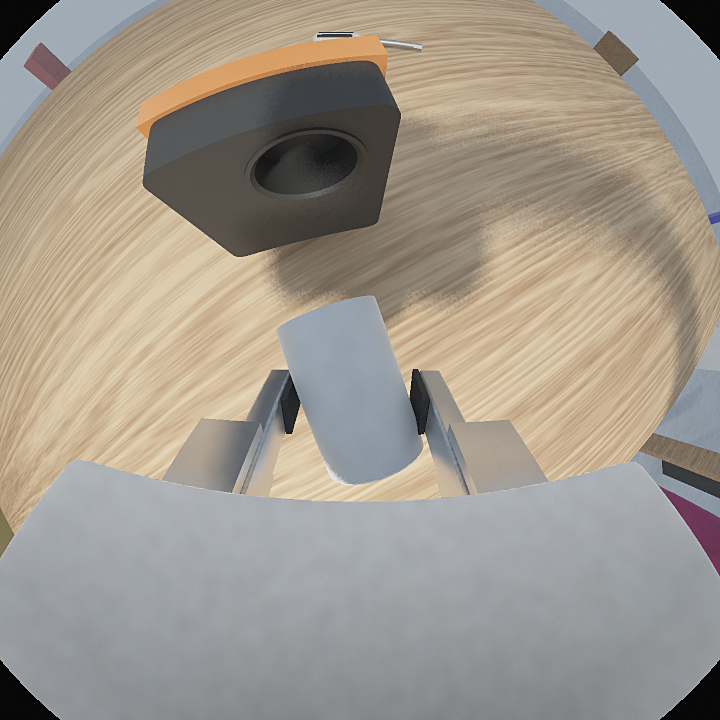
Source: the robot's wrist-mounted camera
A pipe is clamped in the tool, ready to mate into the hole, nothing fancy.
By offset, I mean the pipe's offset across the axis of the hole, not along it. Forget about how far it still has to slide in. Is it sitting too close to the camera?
No

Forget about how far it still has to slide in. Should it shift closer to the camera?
Yes

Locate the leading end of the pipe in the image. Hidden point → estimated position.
(325, 314)

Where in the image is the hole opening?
(307, 171)

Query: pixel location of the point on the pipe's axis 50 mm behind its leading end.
(369, 440)

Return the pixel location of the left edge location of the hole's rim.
(256, 183)

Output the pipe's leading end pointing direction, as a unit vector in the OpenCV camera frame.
[-0.33, -0.94, -0.05]

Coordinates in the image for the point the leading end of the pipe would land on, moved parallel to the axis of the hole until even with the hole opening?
(298, 182)
